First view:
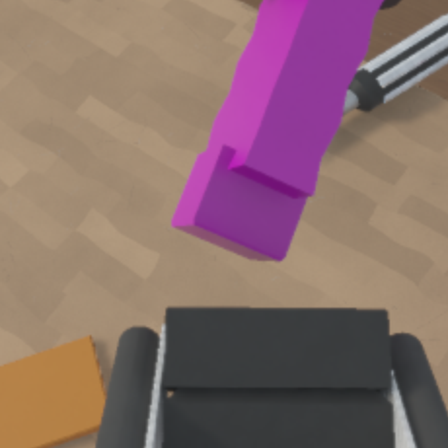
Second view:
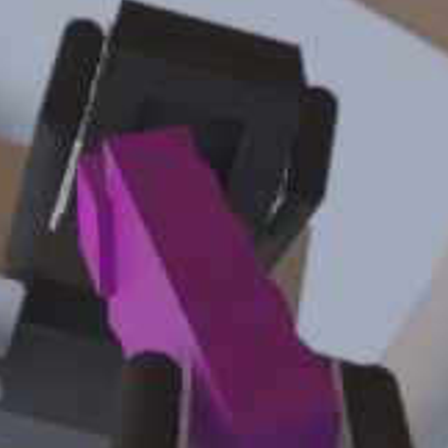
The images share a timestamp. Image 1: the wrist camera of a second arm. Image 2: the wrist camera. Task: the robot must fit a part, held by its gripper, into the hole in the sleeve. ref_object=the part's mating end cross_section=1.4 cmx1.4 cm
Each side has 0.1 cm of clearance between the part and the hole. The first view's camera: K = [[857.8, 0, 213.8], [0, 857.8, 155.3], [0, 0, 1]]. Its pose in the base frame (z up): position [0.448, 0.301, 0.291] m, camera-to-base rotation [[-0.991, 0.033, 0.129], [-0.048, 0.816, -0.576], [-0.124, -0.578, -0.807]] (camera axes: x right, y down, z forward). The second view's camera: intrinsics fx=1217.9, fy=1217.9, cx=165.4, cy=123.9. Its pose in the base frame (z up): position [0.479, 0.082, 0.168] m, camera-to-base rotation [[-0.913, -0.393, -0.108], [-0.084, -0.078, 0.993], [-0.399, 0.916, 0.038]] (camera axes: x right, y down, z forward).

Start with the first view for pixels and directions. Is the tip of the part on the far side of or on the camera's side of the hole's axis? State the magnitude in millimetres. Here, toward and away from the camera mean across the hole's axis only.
2 mm to the camera's side
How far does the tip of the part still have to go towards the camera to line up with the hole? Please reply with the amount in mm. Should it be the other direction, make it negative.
-2
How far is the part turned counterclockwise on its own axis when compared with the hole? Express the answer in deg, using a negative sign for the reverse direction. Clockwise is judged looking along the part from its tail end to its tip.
+16
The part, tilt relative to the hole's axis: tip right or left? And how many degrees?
21° left
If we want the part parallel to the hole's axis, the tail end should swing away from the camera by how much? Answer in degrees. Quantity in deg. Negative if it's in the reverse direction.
+4
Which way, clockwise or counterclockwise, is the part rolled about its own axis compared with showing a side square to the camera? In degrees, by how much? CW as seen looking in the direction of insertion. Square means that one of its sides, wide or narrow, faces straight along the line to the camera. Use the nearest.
15° counterclockwise
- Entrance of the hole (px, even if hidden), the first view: [268, 319]
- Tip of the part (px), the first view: [223, 243]
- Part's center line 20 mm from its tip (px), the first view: [272, 117]
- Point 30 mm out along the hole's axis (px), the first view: [265, 119]
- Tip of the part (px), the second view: [129, 190]
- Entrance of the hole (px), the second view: [182, 161]
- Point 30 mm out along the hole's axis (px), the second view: [173, 263]
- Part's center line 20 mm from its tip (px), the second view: [172, 284]
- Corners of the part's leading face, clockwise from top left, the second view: [77, 155], [178, 140], [178, 223], [81, 239]
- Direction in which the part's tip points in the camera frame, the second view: [-0.28, -0.51, 0.82]
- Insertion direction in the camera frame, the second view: [0.05, -0.36, 0.93]
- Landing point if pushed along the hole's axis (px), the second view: [135, 159]
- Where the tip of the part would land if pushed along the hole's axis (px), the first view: [223, 317]
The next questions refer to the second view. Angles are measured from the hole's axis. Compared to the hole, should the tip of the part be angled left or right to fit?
Right.
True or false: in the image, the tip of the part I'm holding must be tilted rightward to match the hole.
True
